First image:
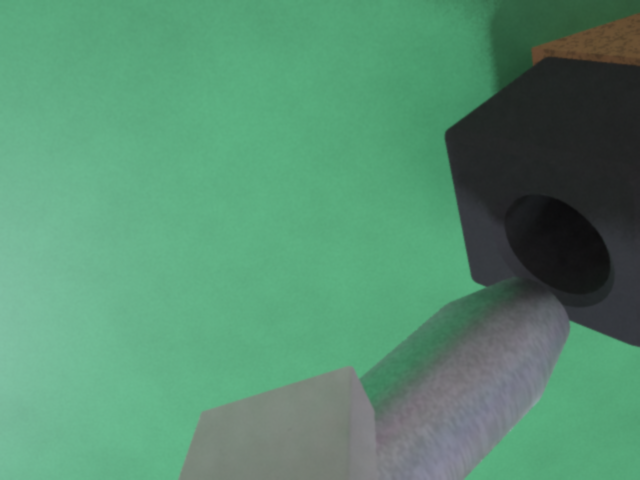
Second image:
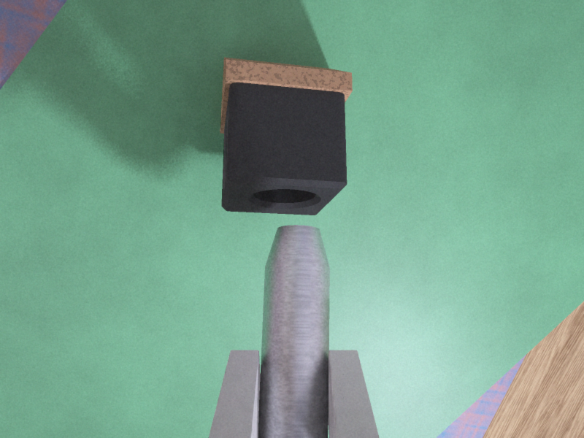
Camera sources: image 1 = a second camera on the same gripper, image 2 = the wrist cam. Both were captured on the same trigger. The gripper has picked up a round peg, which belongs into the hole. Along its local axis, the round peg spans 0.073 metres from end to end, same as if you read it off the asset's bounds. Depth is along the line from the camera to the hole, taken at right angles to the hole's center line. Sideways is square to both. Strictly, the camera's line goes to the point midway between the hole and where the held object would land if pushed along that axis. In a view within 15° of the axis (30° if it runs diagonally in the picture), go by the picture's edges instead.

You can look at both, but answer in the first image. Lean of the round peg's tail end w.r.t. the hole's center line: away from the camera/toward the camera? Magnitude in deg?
toward, 1°
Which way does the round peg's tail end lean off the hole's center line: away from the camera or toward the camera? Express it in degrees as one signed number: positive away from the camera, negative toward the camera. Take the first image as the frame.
-1
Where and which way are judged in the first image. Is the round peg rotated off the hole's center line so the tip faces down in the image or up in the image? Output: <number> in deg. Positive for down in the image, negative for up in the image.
1
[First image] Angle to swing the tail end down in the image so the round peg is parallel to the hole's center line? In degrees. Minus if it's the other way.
1
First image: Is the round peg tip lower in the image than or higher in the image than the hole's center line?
lower
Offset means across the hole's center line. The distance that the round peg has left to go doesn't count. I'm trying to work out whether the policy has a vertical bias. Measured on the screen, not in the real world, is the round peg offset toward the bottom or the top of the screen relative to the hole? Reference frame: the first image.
Bottom
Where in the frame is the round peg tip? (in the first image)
(533, 311)
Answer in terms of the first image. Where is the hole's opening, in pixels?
(549, 250)
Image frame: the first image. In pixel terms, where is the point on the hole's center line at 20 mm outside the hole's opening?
(483, 312)
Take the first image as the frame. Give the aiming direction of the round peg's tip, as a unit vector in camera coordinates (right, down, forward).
[0.73, -0.52, 0.44]
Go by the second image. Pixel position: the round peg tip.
(298, 229)
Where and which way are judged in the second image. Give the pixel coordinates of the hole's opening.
(284, 199)
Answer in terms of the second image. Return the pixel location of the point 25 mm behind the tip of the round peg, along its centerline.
(296, 302)
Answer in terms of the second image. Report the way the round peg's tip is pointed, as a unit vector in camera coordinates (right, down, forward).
[0.03, -0.97, 0.23]
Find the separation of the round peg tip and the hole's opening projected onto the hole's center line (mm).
11.7 mm
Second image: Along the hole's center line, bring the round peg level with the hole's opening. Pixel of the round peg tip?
(298, 197)
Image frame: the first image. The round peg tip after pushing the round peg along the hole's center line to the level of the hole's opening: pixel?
(569, 274)
